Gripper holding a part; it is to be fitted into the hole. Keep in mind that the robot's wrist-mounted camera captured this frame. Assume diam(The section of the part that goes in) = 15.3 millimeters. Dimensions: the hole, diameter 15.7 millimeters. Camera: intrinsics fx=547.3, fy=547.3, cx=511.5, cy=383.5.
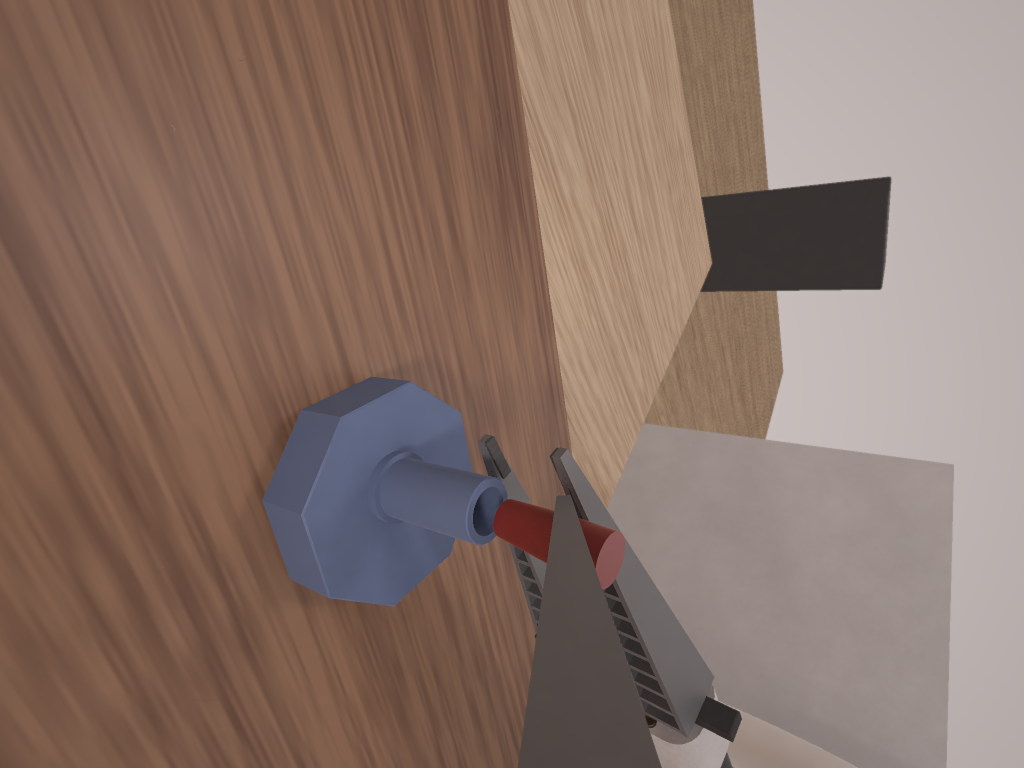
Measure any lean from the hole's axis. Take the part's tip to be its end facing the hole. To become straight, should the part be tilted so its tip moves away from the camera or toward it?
It should be tilted so its tip moves toward the camera.
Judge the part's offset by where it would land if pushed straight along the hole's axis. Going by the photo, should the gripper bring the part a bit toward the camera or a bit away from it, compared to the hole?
A bit toward the camera, 4.1 mm.
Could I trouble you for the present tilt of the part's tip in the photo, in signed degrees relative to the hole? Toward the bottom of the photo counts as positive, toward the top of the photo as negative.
-5°
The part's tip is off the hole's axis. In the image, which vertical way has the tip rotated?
Up
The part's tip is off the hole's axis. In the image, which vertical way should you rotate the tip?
Down
